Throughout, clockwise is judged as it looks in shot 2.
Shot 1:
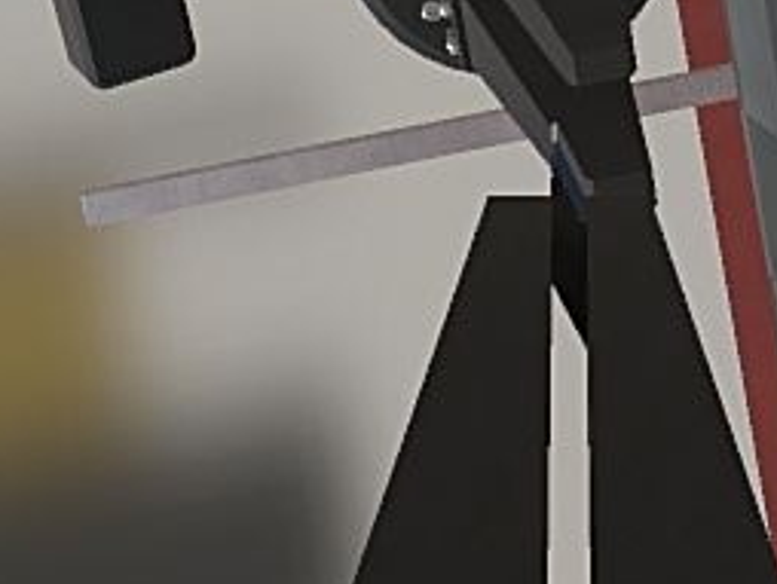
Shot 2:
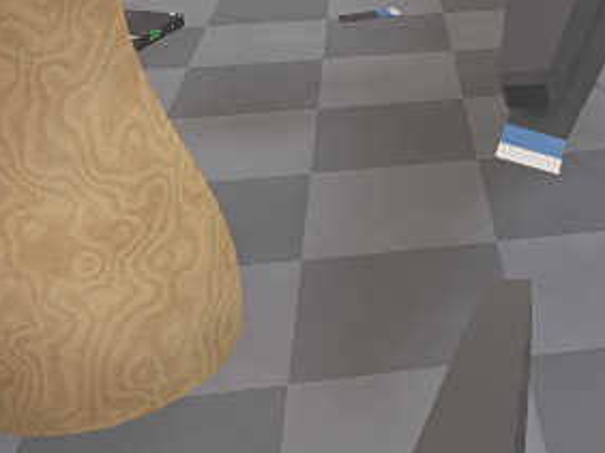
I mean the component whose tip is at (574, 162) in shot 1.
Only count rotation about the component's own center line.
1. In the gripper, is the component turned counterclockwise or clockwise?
Clockwise
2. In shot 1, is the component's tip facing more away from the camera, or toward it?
Away
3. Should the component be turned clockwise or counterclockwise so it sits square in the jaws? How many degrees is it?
Counterclockwise, 23.9 degrees
